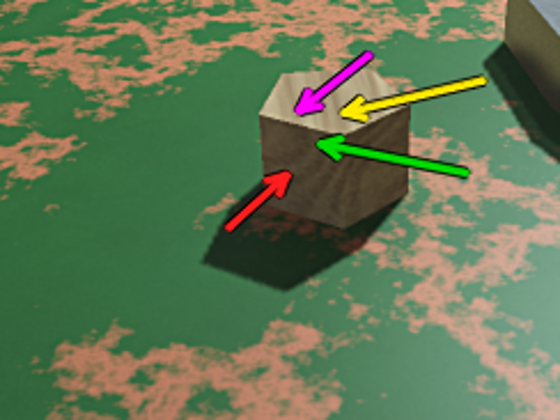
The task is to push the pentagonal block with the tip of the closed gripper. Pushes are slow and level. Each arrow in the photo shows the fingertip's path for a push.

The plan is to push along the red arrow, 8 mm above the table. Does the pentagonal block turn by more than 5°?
Yes
